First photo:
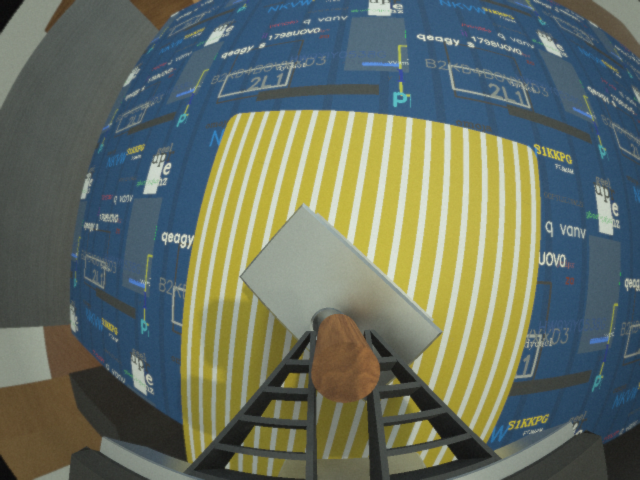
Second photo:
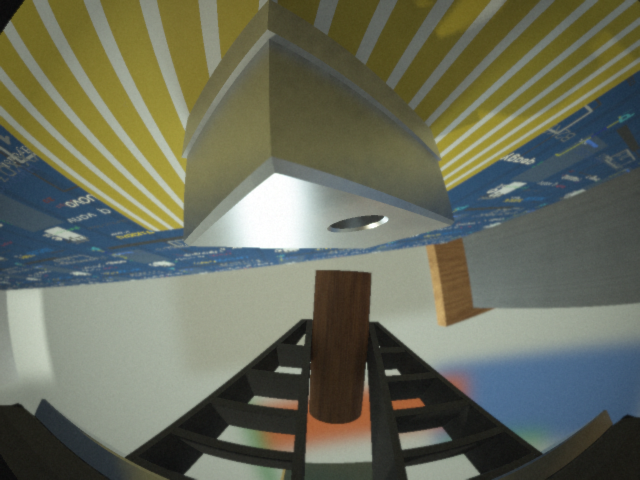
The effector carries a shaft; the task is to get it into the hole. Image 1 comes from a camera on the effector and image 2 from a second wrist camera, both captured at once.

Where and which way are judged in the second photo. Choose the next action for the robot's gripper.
Tilt the shaft's back end 11° to the right, pivoting on its tip. Move the shaft 6 mm to the right. Then guide it straight in.
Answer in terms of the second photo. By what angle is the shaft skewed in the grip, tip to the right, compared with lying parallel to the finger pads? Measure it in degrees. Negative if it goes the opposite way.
0
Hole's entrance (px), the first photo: (329, 326)
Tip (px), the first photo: (338, 333)
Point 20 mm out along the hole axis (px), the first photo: (318, 338)
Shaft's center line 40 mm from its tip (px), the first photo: (345, 372)
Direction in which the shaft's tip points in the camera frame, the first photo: [-0.02, 0.13, 0.99]
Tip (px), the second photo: (343, 271)
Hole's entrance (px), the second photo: (357, 224)
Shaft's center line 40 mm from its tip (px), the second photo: (335, 407)
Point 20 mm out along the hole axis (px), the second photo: (369, 296)
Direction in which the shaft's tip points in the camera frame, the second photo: [0.05, -0.99, 0.16]
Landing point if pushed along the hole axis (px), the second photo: (336, 227)
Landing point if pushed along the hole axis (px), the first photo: (342, 326)
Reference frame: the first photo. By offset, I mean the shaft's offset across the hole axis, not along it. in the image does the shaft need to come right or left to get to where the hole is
left
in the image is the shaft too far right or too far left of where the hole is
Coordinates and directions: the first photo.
too far right
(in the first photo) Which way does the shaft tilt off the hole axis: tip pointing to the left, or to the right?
Left
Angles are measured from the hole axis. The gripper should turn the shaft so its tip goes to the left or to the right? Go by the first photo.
So the tip goes to the right.
